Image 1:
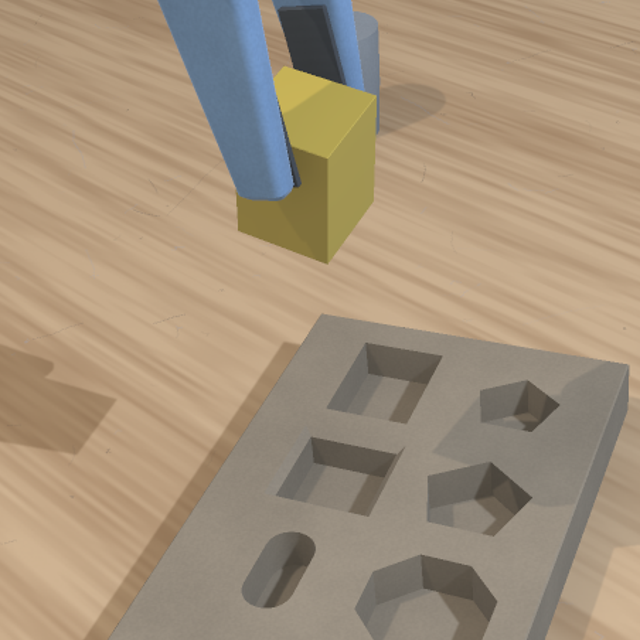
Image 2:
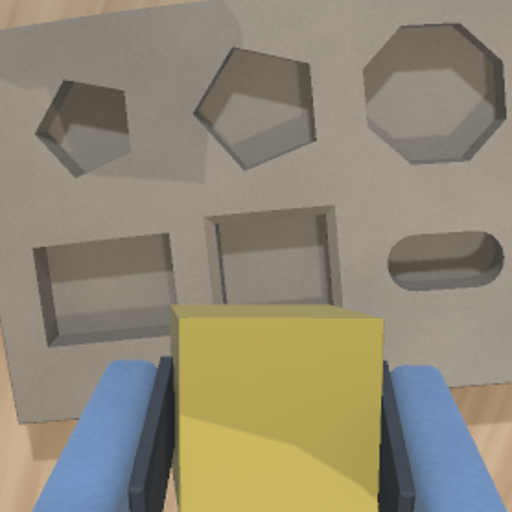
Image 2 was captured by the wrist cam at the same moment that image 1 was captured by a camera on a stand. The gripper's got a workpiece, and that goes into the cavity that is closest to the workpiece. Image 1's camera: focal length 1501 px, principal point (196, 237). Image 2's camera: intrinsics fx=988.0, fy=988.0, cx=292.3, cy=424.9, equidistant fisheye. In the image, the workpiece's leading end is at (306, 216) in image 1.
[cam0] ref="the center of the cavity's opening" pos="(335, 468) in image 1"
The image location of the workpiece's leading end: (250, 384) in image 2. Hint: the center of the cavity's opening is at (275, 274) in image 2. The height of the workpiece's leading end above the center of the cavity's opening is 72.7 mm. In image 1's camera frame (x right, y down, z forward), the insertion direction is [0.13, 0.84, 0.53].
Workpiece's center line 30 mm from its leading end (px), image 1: (305, 114)
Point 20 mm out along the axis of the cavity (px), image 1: (329, 406)
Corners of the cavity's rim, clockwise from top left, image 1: (310, 430), (396, 448), (363, 509), (274, 489)
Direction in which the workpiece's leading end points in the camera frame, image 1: [0.06, 0.71, 0.71]
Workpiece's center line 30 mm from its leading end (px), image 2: (280, 419)
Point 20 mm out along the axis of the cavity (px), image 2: (272, 294)
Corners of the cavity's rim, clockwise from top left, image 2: (213, 225), (326, 215), (334, 323), (225, 333)
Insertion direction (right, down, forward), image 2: [0.01, -0.34, 0.94]
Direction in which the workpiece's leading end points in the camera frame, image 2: [-0.15, -0.17, 0.97]
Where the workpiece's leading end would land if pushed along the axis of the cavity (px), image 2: (266, 282)
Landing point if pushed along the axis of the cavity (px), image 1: (333, 462)
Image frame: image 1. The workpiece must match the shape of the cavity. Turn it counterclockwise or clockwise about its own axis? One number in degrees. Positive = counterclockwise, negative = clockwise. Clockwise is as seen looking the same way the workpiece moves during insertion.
6.6
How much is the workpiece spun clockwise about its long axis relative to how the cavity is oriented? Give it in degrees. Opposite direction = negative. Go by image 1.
6.6
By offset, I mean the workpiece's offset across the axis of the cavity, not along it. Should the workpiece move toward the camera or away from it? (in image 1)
toward
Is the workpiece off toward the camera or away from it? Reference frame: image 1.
away
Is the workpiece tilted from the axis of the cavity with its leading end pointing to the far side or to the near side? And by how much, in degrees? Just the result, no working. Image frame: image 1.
Far side, 12.8 deg
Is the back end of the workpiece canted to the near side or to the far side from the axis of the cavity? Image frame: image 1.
Near side
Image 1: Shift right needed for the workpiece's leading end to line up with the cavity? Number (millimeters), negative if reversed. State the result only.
0.5
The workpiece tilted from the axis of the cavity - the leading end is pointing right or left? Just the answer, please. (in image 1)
Left
